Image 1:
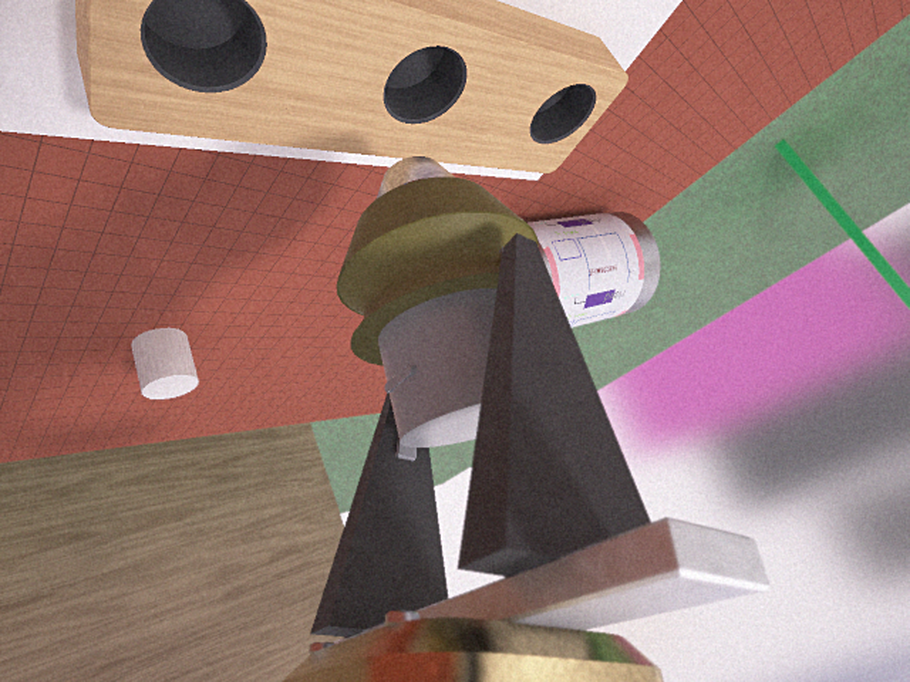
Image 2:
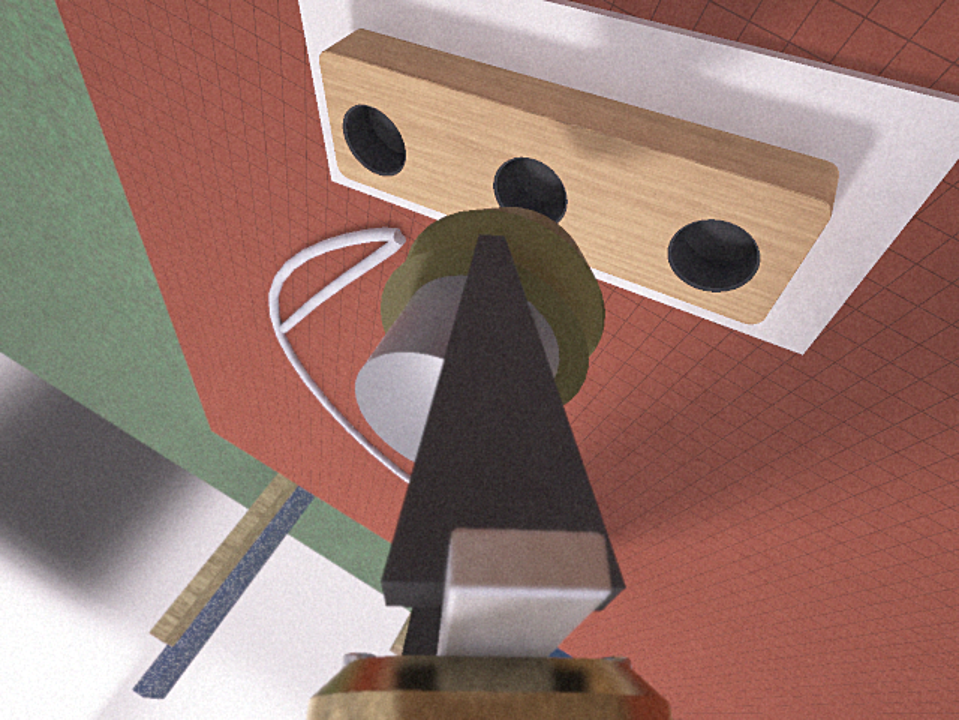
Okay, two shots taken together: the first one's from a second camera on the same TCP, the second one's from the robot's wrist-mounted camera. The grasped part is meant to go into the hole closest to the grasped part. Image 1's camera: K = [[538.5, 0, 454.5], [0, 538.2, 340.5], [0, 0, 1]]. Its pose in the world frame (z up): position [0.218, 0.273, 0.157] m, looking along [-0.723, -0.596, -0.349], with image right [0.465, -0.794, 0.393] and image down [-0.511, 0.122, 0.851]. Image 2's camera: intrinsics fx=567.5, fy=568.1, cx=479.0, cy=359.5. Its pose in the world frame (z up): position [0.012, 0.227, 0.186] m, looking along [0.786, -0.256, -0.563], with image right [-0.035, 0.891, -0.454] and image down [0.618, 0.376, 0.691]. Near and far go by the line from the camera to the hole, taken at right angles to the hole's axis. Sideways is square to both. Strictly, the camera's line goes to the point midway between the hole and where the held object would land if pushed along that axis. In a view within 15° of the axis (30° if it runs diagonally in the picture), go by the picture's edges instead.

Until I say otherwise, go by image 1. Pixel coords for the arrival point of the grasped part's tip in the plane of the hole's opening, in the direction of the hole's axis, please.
(376, 103)

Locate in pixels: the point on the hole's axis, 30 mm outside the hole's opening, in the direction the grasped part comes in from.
(463, 157)

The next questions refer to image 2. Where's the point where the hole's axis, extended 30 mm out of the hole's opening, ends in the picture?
(491, 244)

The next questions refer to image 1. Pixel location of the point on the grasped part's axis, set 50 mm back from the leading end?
(455, 330)

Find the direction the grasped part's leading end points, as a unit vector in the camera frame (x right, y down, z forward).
[-0.25, -0.91, 0.34]

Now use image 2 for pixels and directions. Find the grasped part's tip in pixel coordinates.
(534, 239)

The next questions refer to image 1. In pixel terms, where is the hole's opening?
(425, 87)

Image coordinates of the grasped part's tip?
(412, 176)

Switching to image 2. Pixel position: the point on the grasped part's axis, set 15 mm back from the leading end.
(519, 267)

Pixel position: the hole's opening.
(529, 195)

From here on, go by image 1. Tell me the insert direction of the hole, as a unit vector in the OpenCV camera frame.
[-0.39, -0.85, 0.35]

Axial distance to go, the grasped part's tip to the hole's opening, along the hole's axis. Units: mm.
30.8 mm

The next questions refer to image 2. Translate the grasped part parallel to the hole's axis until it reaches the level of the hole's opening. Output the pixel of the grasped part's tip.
(571, 186)

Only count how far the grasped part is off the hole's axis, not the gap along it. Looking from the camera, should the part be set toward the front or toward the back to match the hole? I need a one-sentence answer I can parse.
It should be set toward the back.
